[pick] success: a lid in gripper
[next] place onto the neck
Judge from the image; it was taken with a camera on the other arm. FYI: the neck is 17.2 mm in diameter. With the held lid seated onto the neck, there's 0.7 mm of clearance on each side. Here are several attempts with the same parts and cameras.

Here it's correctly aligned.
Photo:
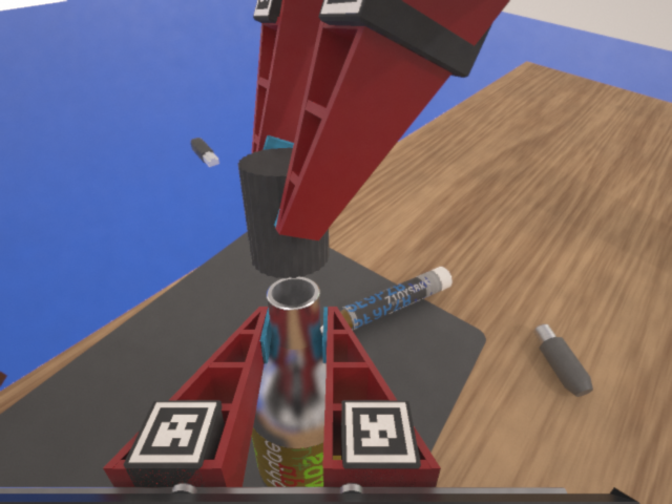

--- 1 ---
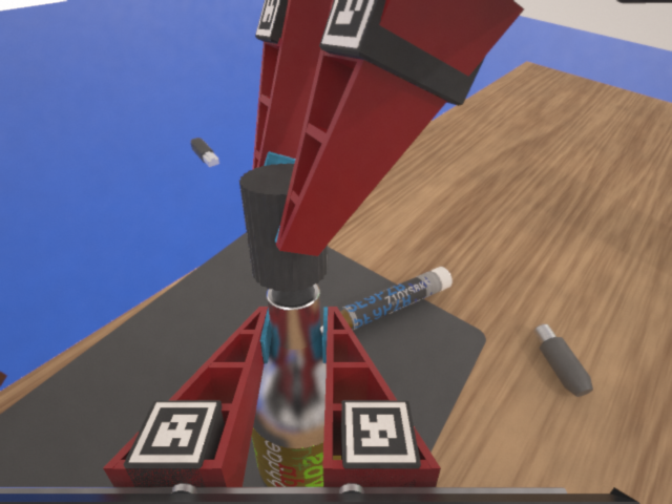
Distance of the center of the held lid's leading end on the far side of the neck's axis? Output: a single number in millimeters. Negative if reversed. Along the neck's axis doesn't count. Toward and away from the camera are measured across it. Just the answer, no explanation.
0
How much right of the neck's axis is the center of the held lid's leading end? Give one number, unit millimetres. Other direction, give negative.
0
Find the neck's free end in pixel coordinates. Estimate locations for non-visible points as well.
(293, 291)
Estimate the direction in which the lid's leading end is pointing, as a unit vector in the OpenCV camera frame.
[0.00, 0.85, 0.53]

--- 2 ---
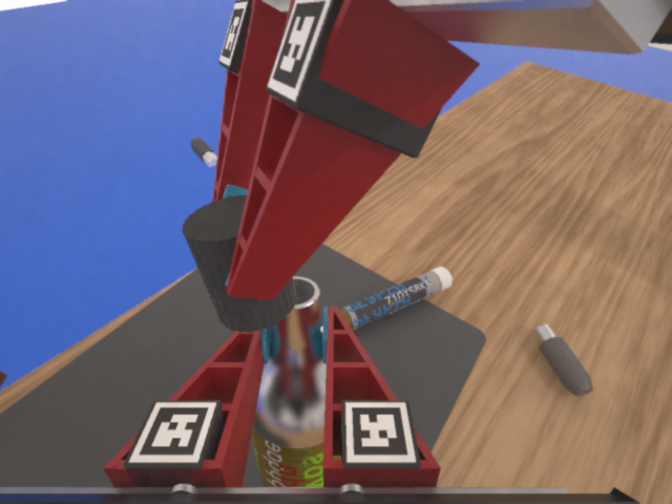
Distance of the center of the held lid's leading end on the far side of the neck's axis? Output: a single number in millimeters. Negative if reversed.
-8
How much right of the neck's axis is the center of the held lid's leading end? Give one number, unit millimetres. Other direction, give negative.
-11
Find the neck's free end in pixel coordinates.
(293, 291)
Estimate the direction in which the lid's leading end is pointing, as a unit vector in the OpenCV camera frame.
[0.12, 0.82, 0.56]

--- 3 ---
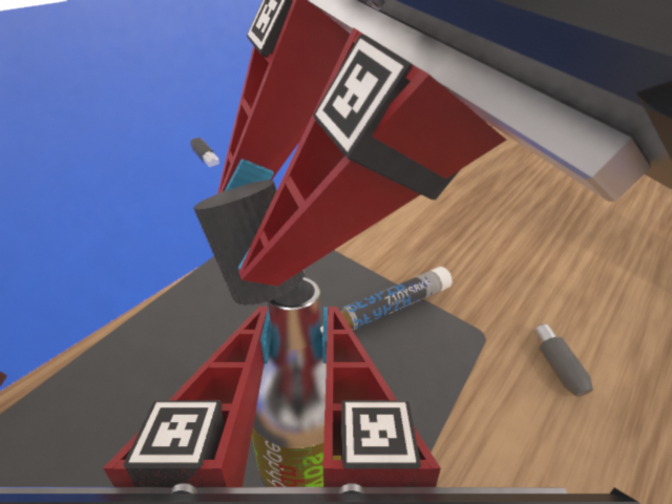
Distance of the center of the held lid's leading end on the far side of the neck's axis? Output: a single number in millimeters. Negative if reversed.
-1
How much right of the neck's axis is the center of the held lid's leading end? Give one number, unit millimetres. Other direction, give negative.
-7
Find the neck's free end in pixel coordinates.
(293, 291)
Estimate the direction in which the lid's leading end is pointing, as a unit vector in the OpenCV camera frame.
[0.27, 0.89, 0.37]
